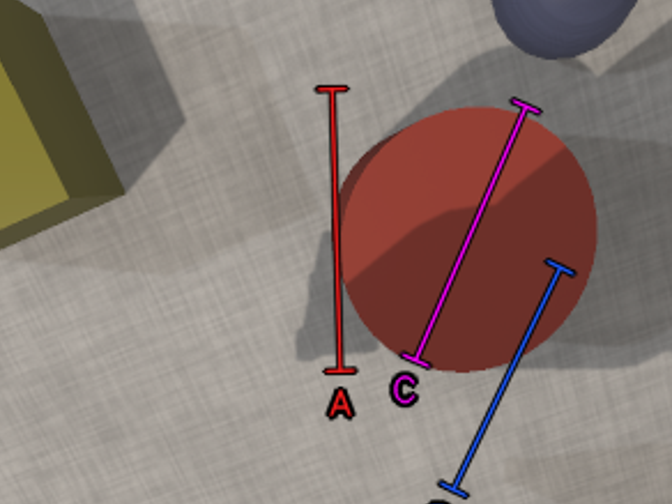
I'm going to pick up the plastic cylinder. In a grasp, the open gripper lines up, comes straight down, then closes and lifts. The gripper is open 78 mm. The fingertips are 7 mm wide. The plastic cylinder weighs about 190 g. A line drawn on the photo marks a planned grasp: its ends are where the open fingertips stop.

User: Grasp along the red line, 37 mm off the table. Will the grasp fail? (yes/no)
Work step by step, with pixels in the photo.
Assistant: Open fingertips: [332, 89] and [340, 371]
Way in: clear.
The fingers overlap it by 25 mm from their tips.
They meet a corner or a slope.
That's too steep for friction to hold.
Answer: yes
